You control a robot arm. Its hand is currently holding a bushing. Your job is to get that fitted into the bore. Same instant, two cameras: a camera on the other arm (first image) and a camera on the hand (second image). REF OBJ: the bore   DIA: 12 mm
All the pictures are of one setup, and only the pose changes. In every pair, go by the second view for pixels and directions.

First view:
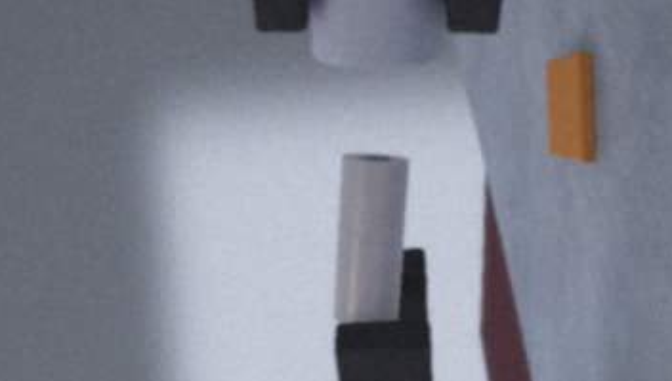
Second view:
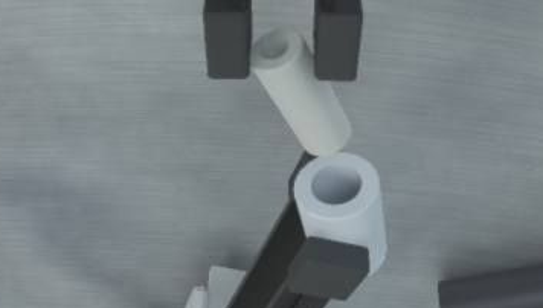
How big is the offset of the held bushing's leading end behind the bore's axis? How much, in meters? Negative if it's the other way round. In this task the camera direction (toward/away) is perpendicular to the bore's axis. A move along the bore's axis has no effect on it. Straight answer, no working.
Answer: -0.0002
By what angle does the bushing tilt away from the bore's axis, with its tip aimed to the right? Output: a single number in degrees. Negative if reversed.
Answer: 12
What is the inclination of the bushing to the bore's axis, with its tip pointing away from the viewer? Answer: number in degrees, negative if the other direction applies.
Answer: 2
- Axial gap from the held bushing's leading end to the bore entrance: 0.0177 m

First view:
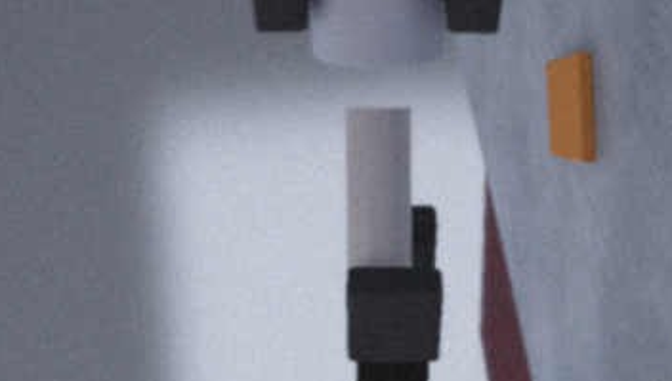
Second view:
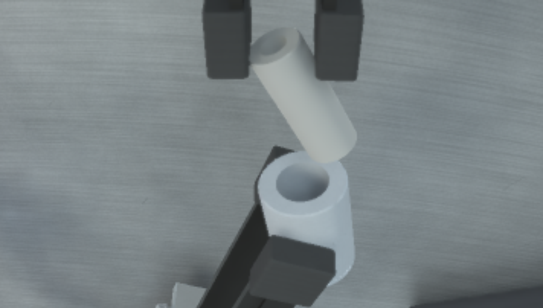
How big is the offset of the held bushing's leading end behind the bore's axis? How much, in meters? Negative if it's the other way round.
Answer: -0.0005
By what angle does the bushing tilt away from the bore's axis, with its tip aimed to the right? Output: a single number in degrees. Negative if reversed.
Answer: 17
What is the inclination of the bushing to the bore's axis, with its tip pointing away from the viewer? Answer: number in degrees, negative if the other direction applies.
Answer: -2
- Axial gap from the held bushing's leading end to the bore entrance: 0.0113 m

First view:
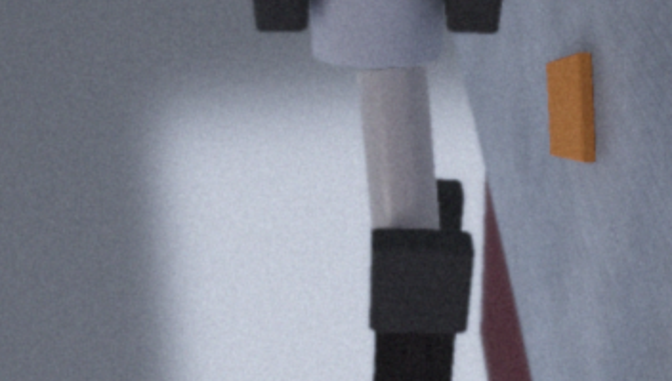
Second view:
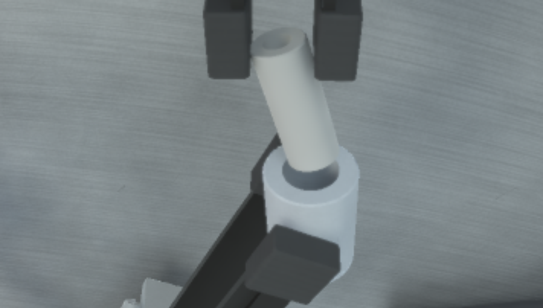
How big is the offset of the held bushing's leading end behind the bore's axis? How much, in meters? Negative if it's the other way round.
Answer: 0.0022
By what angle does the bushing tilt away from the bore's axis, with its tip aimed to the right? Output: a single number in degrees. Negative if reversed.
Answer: 13
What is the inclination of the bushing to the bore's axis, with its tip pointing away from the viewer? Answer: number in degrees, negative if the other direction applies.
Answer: -5
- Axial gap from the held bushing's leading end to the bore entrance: 0.0025 m
